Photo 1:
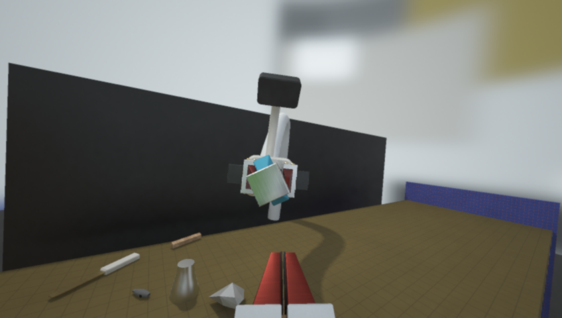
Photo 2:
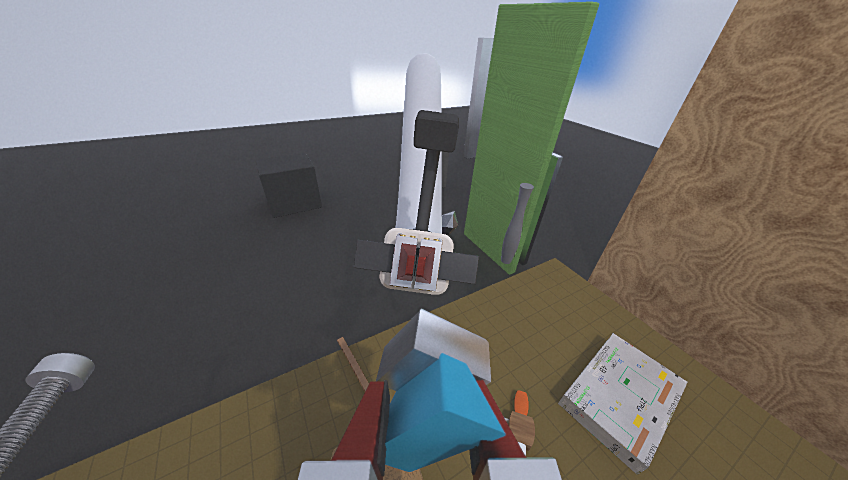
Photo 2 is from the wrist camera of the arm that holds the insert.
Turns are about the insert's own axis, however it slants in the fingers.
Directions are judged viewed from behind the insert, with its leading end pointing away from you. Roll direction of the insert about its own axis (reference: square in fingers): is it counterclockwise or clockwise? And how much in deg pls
30° clockwise
